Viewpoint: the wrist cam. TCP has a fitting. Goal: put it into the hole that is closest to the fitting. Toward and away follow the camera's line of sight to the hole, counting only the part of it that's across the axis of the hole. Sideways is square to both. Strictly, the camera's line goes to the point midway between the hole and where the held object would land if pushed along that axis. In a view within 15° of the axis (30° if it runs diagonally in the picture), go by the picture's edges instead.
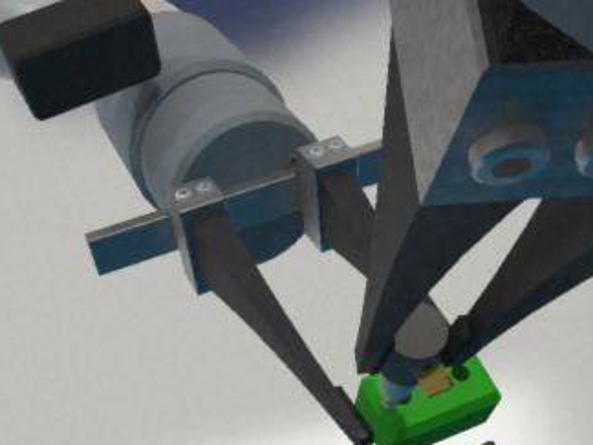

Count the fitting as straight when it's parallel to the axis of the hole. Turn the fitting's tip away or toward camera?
toward
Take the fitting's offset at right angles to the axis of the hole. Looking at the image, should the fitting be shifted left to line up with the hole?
No
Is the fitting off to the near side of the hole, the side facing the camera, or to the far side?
near
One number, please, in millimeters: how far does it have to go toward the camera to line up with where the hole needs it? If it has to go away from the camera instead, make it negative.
-3.5 mm
